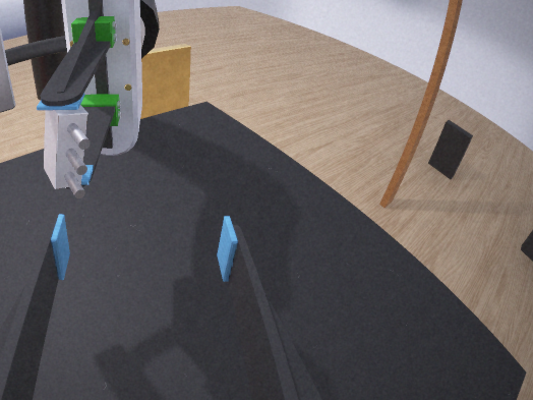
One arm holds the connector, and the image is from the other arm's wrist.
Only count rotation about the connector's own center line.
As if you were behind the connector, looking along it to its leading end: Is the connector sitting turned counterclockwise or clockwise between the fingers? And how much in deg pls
Counterclockwise, 12°

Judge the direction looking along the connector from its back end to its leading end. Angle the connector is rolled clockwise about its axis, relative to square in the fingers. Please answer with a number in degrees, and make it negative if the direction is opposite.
-12

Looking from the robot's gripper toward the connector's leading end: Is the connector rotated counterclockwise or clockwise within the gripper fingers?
Counterclockwise
